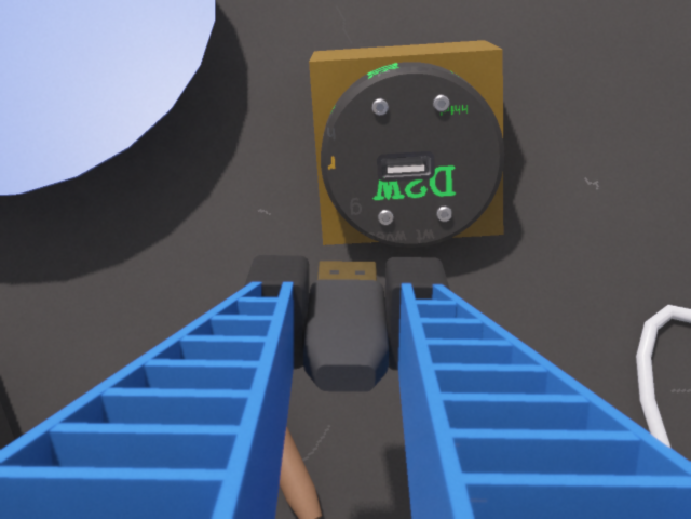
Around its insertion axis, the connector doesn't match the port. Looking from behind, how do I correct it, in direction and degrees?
Counter-clockwise by 4°

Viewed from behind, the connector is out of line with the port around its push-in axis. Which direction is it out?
Clockwise

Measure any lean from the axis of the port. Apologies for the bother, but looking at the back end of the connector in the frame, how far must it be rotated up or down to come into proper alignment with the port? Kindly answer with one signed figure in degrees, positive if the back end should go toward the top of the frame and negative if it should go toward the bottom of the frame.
+5°

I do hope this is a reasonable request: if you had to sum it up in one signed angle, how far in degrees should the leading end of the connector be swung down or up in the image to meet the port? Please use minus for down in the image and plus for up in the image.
-5°

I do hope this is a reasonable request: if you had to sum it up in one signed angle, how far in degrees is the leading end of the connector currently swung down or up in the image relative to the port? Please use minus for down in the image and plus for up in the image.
+5°

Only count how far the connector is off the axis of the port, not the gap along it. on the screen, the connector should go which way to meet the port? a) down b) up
b

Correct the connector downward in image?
No

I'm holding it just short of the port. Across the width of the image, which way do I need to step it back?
To the right.

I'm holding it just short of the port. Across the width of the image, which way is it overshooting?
To the left.

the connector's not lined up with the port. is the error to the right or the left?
to the left
